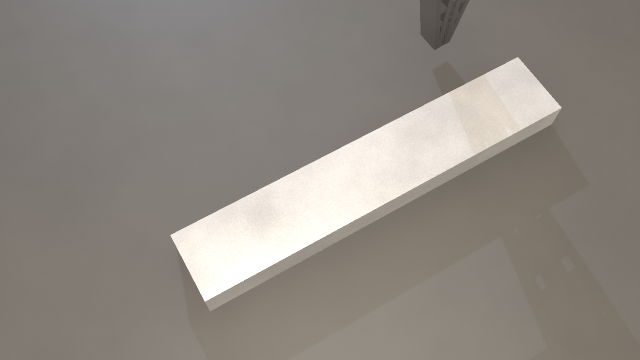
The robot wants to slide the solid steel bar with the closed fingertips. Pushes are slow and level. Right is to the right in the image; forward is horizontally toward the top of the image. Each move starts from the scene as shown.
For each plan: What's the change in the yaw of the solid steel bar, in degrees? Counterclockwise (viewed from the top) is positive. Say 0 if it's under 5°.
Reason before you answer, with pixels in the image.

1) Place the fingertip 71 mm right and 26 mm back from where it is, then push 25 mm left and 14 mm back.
Center of mass: (374, 175)
Path: (566, 75) to (524, 97)
The line of the push goes through the center of mass.
That leaves almost no lever to turn it.
Answer: 0

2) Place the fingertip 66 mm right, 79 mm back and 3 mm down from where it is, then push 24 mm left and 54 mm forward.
Center of mass: (374, 175)
Path: (570, 164) to (511, 77)
Looking along the push, its line passes 98 mm right of the center of mass.
Pushing on the right turns it counterclockwise.
Answer: 17

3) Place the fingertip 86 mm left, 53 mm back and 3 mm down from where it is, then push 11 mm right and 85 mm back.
Center of mass: (374, 175)
Path: (281, 121) to (300, 271)
Looking along the push, its line passes 43 mm right of the center of mass.
Pushing on the right turns it counterclockwise.
Answer: 25
